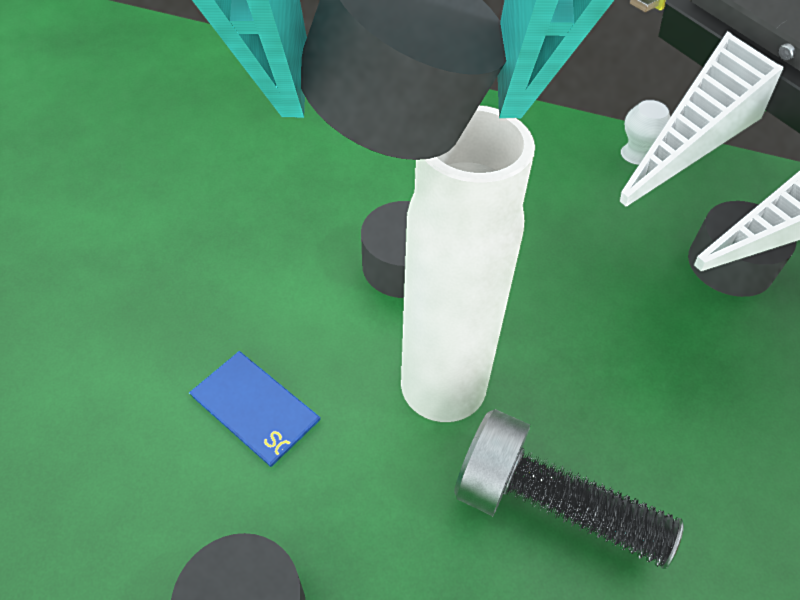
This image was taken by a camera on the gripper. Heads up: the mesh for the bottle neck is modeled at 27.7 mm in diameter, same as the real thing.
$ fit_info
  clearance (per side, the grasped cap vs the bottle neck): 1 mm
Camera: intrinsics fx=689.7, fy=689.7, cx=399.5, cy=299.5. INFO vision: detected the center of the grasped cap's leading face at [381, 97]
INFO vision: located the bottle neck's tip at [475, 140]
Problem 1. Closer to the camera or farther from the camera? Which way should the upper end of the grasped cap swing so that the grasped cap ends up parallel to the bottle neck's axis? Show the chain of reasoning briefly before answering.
If it were straight, the grasped cap would be seen about 54° from end-on
It's seen about 57° from end-on
Its upper end leans 57 - 54 = 3° farther from the camera, so its bottom points closer to the camera
=> Closer
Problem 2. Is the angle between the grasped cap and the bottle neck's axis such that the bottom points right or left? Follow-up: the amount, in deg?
22 degrees left
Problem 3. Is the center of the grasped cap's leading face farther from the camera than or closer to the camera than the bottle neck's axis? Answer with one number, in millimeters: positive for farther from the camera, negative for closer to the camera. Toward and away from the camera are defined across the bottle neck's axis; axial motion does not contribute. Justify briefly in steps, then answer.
Bottom at [381, 97], bottle neck at [475, 140]
Gap along the axis ≈ 21.9 mm
Pushed straight on, it lands at [382, 180]
Its miss has a component of 45.8 px closer to the camera
Scale that way ≈ 2.92 px/mm
Offset = 45.8 / 2.92 = 15.7 mm
=> -15.7
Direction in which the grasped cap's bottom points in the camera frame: [-0.39, 0.57, 0.73]
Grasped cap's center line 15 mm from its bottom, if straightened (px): [381, 26]
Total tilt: 22 degrees
